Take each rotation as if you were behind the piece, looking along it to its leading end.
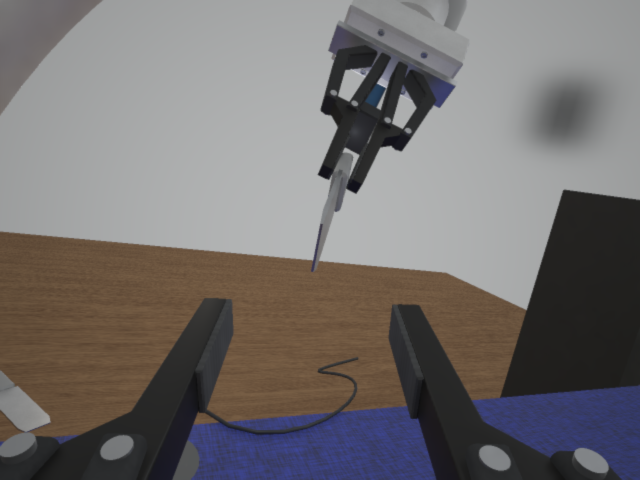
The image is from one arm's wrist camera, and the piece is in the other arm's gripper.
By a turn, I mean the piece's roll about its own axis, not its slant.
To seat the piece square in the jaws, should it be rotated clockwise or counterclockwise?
Counterclockwise
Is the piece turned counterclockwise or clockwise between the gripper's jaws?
Clockwise
